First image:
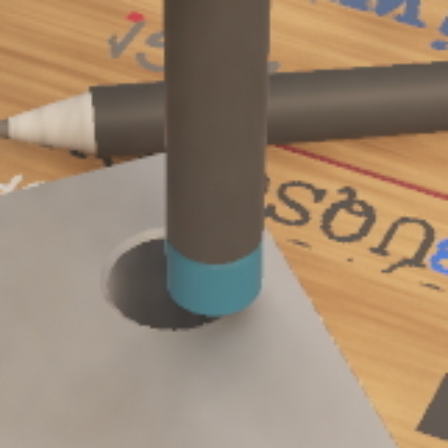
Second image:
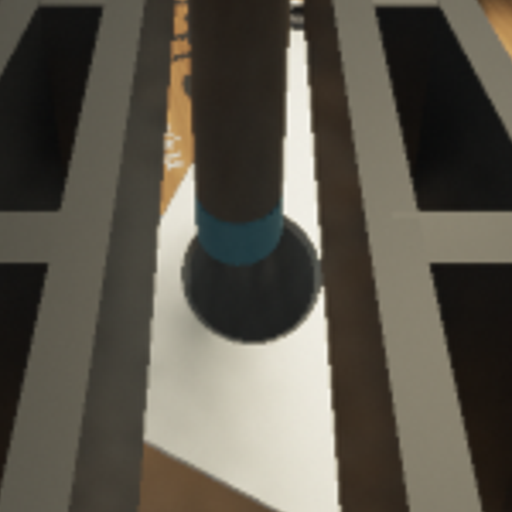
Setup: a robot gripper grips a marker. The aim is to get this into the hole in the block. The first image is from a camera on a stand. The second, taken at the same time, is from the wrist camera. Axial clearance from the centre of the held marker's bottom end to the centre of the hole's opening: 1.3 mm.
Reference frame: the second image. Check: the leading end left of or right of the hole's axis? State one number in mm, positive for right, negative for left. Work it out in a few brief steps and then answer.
Leading end at (238,226), hole at (251,270)
Gap along the axis ≈ 1.3 mm
Pushed straight in, it lands at (238,231)
Its miss has a component of 13.7 px left
Scale that way ≈ 6.0 px/mm
Offset = 13.7 / 6.0 = 2.3 mm
Answer: -2.3

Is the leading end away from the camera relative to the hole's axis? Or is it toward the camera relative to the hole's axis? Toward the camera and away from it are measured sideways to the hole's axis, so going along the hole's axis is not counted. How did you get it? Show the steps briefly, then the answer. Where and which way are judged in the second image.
The second image: leading end at (238,226), hole at (251,270)
The first image: leading end at (214,286), hole at (173,277)
Let g be the gap along the axis, d the offset away from the second image's camera, and s the offset to the right in the second image
s ≈ -2.3 mm
In the second image it looks 6.4 mm out along the axis: 0.52 g + 0.85 d + 0.01 s = 6.4
In the first image it looks -1.5 mm out along the axis: 0.71 g - 0.52 d - 0.47 s = -1.5
Solving: g = 1.3 mm, d = 6.8 mm
Answer: Away

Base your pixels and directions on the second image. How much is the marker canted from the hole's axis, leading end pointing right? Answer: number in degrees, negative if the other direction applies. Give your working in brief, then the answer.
Leading end at (238,226)
30 mm back along its center line: (238,104)
If it were straight, that would be at (240,104)
The difference has a component of 1.7 px left
At about 6.53 px/mm, that's 1.7 / 6.53 = 0.3 mm
Its rear end leans asin(0.3 / 30) = 1° that way, so its leading end points right
Answer: +1
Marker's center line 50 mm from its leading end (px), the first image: (216,29)
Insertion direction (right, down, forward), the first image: [-0.05, 0.73, 0.68]
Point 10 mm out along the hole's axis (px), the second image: (252,233)
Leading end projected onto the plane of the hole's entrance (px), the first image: (214,292)
